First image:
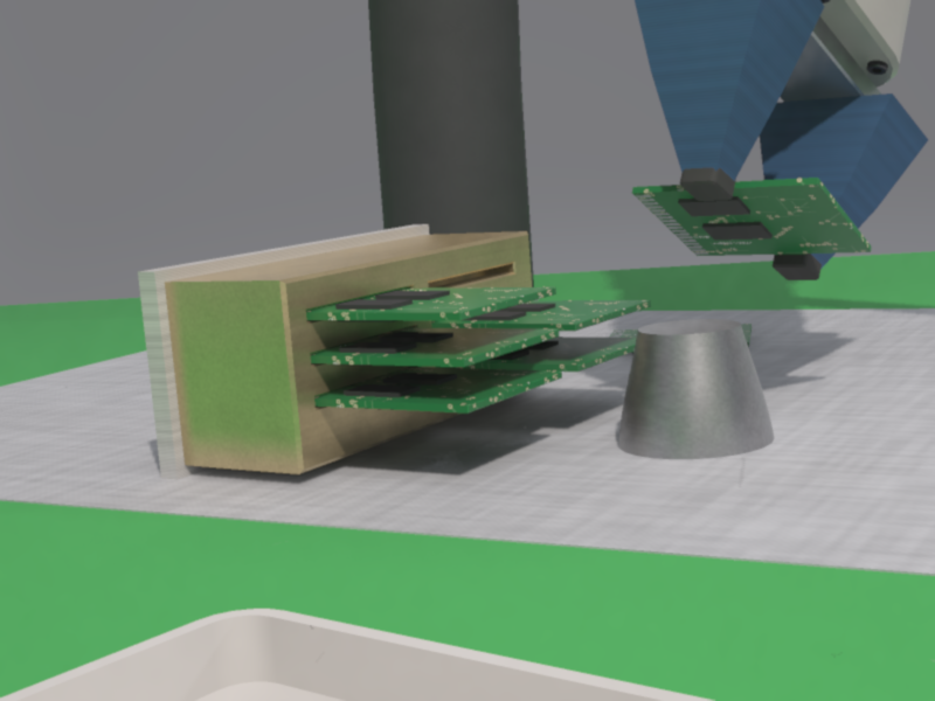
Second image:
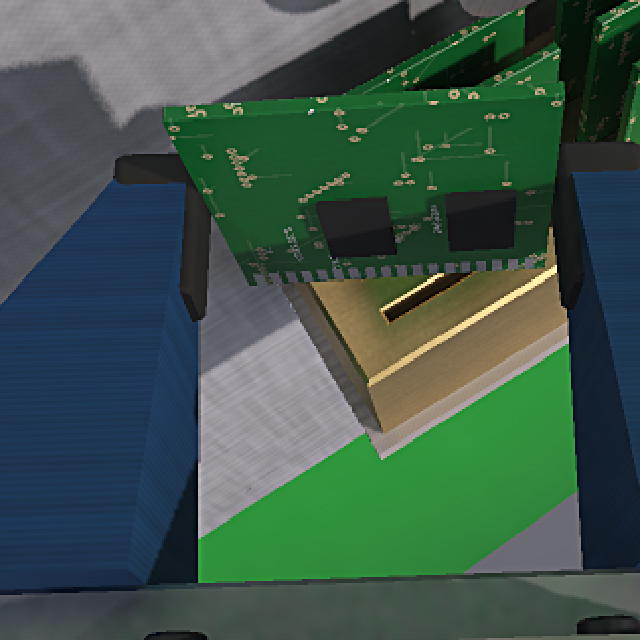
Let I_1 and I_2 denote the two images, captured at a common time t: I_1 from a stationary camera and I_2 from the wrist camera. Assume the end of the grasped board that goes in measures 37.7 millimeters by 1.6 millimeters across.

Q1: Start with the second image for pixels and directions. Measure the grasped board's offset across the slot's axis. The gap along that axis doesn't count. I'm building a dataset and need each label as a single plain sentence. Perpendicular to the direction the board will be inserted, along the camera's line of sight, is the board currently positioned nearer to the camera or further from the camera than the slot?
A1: It is positioned nearer to the camera.

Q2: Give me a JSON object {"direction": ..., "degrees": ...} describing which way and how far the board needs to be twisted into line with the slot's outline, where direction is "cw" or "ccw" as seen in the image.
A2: {"direction": "ccw", "degrees": 29}

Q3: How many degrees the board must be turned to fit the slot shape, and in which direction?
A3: 29° counterclockwise

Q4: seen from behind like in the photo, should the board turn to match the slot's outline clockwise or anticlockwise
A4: anticlockwise

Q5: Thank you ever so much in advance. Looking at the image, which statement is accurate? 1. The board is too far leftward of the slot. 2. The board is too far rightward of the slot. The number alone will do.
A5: 1

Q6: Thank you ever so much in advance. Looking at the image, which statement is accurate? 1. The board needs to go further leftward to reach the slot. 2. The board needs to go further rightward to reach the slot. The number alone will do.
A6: 2

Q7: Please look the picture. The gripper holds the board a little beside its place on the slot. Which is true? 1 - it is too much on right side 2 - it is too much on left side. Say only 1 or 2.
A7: 2
